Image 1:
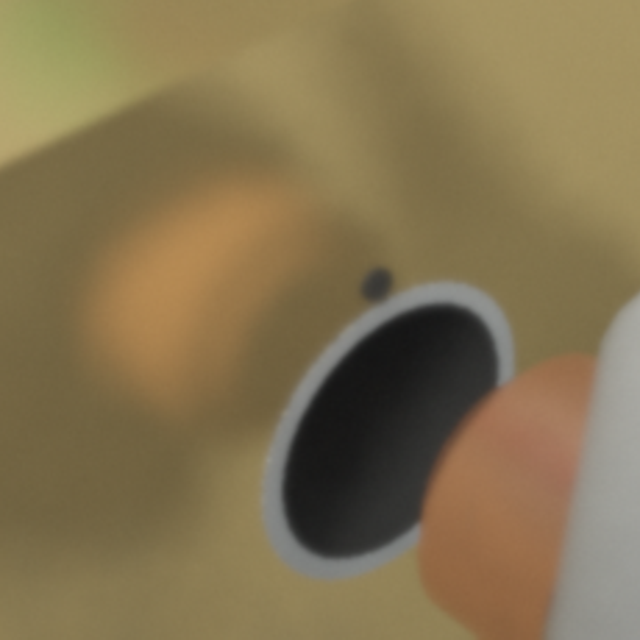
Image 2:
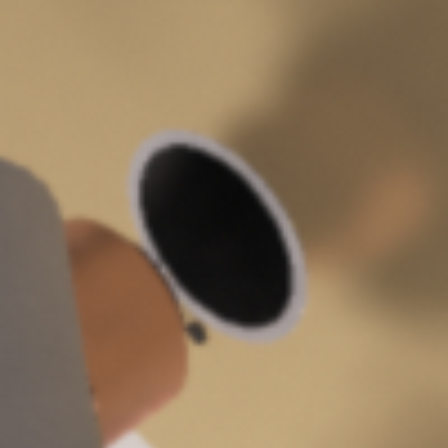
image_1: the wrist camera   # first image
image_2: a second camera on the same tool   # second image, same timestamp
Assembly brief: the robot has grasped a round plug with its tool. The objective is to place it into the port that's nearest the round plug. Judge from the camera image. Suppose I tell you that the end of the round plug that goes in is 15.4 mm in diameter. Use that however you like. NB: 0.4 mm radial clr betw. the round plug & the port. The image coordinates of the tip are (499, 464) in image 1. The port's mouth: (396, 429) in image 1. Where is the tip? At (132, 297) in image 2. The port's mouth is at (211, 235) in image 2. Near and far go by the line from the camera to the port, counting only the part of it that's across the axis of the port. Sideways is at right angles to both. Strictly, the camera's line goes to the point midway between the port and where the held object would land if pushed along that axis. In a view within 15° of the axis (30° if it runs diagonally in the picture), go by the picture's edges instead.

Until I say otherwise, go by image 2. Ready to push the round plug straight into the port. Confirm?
No. Move the round plug 1 mm toward the top of the picture and 2 mm nearer to the camera. Then push it straight in.
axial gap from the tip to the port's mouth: 9 mm
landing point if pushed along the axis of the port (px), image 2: (204, 249)
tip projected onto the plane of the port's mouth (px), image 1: (400, 400)
